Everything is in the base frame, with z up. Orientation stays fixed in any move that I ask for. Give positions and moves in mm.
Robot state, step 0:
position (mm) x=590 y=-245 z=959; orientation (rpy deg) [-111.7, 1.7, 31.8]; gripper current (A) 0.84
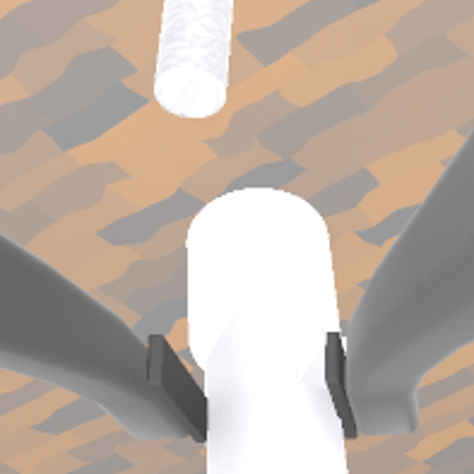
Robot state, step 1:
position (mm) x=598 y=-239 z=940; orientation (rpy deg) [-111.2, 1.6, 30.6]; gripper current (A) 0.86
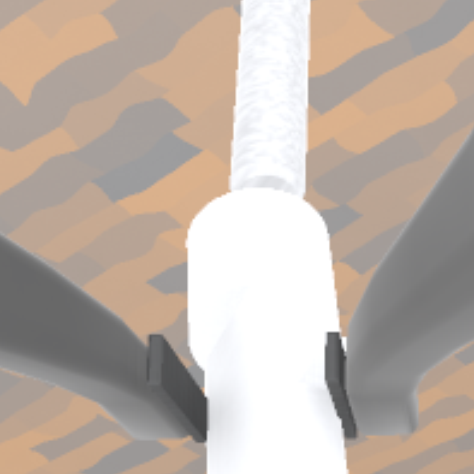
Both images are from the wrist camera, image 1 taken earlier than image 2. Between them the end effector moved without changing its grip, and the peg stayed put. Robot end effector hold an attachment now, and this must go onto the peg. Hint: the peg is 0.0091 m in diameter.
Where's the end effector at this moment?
x=598 y=-239 z=940

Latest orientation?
[-111.2, 1.6, 30.6]

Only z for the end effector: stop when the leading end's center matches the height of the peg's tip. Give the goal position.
x=598 y=-239 z=930

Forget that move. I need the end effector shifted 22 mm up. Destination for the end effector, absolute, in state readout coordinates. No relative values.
x=598 y=-239 z=962
